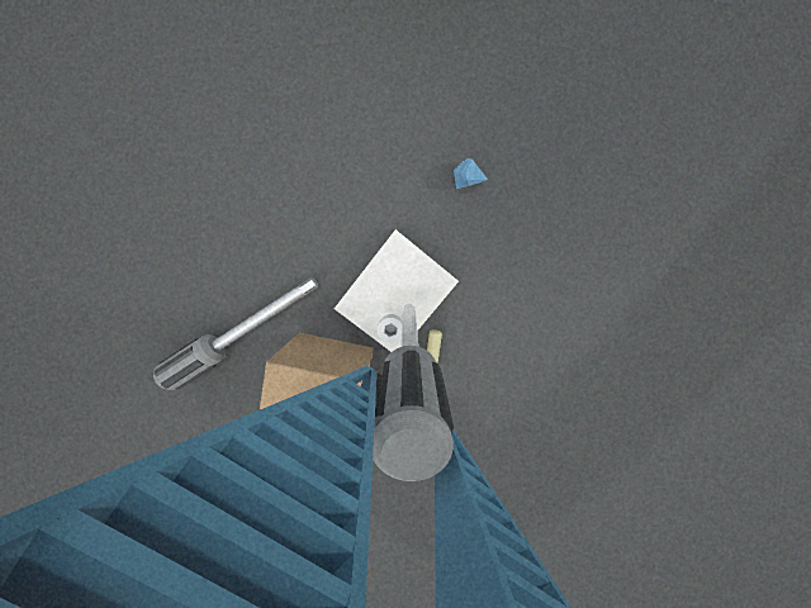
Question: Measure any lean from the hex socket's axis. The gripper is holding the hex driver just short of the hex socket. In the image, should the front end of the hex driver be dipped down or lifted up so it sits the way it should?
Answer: down

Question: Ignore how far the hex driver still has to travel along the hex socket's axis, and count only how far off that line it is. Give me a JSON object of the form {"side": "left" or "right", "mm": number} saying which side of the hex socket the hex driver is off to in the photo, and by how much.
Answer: {"side": "right", "mm": 11.8}

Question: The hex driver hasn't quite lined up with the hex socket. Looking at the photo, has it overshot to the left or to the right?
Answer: It has overshot to the right.

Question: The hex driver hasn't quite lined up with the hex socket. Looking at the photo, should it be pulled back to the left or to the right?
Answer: It should be pulled back to the left.

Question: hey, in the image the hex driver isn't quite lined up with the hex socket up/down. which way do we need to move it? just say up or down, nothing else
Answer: down
